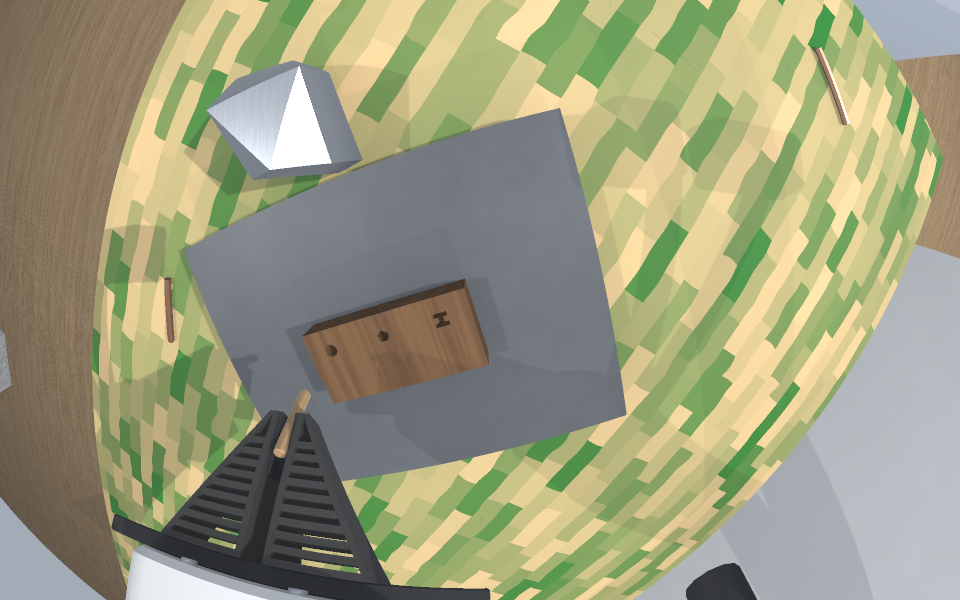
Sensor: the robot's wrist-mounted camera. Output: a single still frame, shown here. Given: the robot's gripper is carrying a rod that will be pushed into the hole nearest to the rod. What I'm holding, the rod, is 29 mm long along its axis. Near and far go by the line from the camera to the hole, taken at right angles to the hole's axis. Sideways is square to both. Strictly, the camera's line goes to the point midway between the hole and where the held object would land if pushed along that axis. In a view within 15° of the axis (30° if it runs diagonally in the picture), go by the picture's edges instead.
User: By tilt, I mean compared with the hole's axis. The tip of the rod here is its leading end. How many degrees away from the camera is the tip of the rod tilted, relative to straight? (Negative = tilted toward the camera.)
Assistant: -5°

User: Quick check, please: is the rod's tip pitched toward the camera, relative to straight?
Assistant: Yes

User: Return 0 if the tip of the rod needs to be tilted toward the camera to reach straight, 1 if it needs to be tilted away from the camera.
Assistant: 1

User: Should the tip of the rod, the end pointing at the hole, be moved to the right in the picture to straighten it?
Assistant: Yes

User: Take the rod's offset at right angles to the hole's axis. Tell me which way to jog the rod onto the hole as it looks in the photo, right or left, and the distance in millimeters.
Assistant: Left, 2 millimeters

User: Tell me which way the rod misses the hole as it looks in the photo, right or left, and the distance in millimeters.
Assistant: Right, 2 millimeters

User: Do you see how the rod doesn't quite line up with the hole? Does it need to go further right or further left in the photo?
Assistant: It needs to go further left.

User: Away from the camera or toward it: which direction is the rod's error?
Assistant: Away from the camera.
